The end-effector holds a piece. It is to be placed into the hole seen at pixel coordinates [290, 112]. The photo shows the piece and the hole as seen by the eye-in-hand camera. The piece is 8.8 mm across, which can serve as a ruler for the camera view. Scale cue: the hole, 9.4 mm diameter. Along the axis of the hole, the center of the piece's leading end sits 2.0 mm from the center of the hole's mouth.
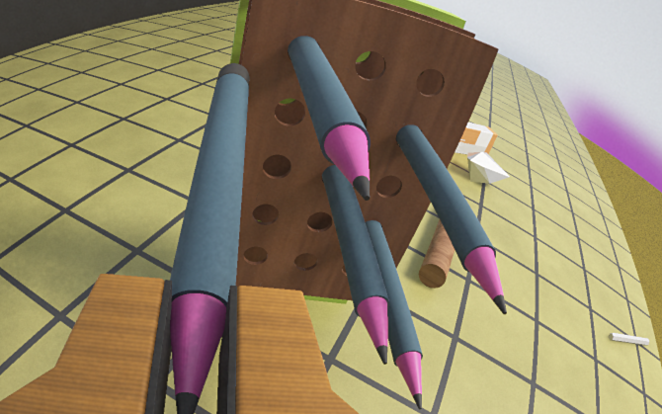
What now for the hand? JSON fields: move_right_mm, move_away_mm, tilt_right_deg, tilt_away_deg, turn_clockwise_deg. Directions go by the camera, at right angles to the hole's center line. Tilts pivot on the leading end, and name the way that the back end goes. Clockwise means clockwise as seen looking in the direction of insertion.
{"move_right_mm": 14.9, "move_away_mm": 14.4, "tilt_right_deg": 2, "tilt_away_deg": 1, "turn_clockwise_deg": 0}
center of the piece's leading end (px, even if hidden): (233, 76)
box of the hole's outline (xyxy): [274, 98, 305, 126]
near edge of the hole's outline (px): (288, 98)
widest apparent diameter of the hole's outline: 31 px
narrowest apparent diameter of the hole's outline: 27 px
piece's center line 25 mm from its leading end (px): (228, 110)
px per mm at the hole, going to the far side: 2.9
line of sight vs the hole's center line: 25°
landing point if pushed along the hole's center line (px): (233, 74)
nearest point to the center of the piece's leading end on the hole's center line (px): (290, 115)
